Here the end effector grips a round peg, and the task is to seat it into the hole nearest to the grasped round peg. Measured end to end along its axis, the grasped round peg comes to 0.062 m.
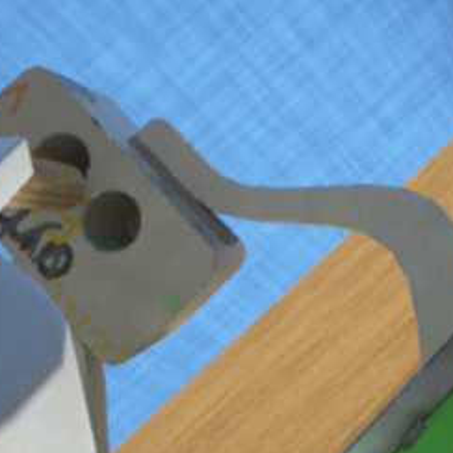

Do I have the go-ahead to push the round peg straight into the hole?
Not yet. Swing the round peg's tail end 3.9 degrees towards the camera, pivoting on its leading end. Move the round peg 4.3 mm up in the image and 2.1 mm away from the camera. Then slide it straight in.
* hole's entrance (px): x=60, y=163
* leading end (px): x=62, y=187
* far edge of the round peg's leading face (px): x=41, y=184
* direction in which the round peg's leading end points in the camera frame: [0.15, 0.20, 0.97]
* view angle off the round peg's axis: 26.6 degrees
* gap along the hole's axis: 1.7 mm
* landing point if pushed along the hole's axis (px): x=66, y=188
